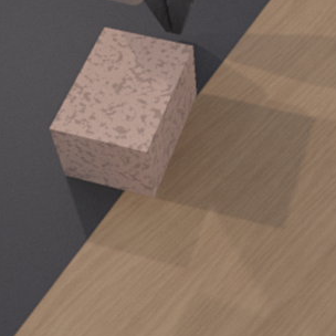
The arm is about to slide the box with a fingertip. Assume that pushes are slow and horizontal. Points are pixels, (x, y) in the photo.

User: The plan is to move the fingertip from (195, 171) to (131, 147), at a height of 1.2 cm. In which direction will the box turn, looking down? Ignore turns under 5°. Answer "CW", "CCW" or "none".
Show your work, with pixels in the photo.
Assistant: In the photo, it goes mostly left.
The center of mass is at (128, 110). Projected to the push's height, it's at (130, 121).
The push's line passes below the center of mass.
Pushing left, below the center of mass, turns it clockwise.
Answer: CW
